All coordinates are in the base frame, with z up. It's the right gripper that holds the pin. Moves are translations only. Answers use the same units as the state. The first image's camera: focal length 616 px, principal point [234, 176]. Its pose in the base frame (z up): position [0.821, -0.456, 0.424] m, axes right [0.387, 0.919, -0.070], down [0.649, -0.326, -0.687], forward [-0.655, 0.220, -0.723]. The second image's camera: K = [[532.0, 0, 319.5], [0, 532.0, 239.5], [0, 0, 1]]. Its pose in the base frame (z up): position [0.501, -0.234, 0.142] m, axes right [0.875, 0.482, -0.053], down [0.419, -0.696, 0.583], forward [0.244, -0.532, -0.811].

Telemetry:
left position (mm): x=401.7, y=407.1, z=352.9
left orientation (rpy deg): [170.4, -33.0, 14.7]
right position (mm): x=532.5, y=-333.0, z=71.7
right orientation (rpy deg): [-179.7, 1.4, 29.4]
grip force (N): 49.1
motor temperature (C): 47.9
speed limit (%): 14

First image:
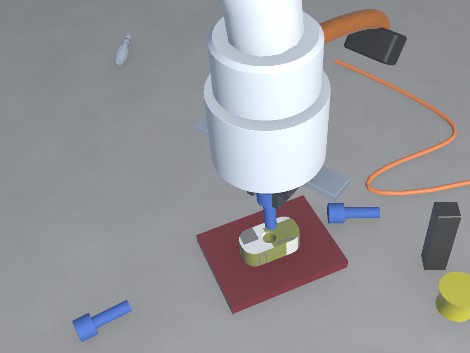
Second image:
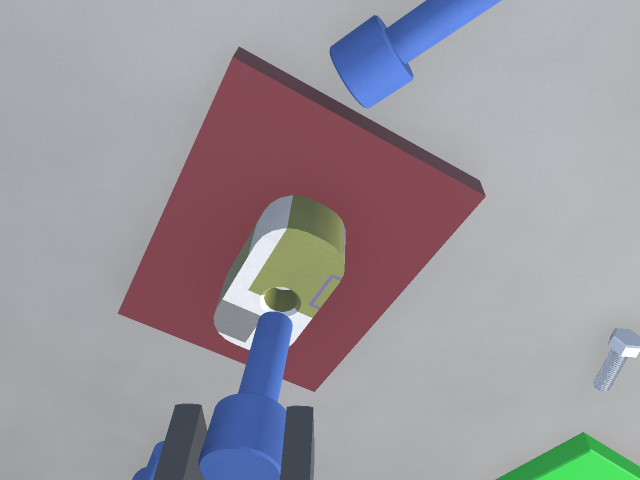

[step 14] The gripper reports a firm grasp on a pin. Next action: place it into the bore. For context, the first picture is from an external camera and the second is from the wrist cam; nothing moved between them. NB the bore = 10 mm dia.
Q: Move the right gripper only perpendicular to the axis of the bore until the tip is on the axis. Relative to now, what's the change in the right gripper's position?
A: x=1.3, y=-2.7, z=0.0
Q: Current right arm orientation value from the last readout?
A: [-179.7, 1.4, 29.4]
